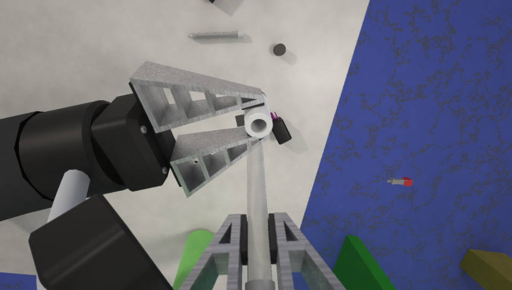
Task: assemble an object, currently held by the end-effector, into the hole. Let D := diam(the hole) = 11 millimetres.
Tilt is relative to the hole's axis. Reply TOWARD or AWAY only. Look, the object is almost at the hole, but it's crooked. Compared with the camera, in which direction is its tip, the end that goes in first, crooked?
TOWARD
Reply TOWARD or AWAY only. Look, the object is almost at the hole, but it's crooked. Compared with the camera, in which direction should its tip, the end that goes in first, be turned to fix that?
AWAY
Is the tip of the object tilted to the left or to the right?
The tip is tilted to the right.
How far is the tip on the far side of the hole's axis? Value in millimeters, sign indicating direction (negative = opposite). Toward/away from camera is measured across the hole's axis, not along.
-5.1
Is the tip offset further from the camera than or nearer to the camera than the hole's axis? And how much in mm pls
Nearer, 5.1 mm
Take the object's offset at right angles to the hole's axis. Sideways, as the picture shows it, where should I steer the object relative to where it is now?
Further right
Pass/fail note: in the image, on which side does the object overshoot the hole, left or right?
Left
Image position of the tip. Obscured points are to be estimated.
(254, 137)
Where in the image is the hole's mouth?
(258, 126)
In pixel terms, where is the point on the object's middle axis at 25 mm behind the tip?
(255, 171)
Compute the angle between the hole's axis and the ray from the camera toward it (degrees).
30 deg
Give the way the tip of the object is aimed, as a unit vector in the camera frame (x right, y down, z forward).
[-0.03, -0.72, 0.69]
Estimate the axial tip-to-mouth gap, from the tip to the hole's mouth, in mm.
21.4 mm
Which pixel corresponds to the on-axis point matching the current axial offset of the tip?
(261, 143)
